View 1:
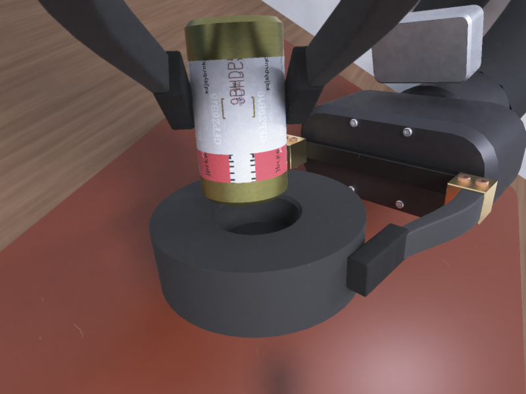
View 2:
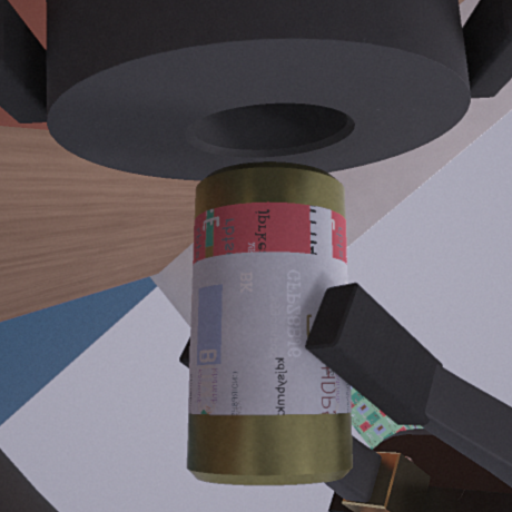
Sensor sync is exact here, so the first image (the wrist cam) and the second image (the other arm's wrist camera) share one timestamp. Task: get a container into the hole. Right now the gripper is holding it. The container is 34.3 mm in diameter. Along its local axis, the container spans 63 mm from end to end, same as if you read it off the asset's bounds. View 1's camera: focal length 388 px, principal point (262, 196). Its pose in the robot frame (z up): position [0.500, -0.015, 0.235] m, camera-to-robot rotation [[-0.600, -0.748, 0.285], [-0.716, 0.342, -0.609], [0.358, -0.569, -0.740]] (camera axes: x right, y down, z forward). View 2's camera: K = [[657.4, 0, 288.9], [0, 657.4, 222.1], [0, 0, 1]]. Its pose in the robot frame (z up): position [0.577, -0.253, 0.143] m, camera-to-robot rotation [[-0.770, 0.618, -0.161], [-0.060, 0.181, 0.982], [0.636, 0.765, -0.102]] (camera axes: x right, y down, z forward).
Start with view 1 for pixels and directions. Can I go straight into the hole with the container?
No. Swing the container's back end 6° to the near side, pivoting on its leading end. Move the container 4.2 mm right and 2.9 mm to the far side. Then guide it straight in.
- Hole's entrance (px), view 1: (256, 211)
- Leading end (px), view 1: (245, 192)
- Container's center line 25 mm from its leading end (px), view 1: (240, 130)
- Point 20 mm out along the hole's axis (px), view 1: (253, 166)
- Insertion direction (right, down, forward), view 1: [0.06, 0.90, 0.44]
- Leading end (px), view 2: (270, 184)
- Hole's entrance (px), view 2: (270, 133)
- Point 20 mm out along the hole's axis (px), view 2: (276, 220)
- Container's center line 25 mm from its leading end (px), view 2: (270, 291)
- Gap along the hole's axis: 10.5 mm
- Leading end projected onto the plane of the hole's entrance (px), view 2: (267, 140)
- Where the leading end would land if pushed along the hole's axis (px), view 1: (247, 215)
